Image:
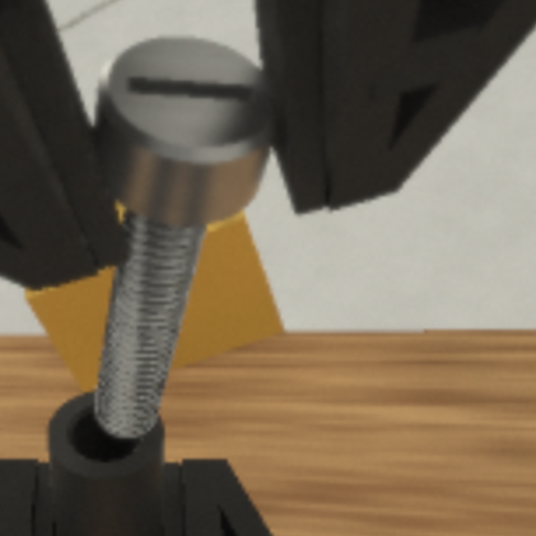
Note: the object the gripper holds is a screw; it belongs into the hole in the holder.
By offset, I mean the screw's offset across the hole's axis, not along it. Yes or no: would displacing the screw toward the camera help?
Yes
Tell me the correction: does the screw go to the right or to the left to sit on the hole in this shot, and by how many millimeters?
To the left, 1.5 millimeters
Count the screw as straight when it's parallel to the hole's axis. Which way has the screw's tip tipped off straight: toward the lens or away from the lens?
Away from the lens, by 10°.
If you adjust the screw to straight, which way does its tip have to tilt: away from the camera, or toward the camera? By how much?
Toward the camera, 10 degrees
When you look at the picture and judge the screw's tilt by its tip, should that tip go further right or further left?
The tip should go further right.
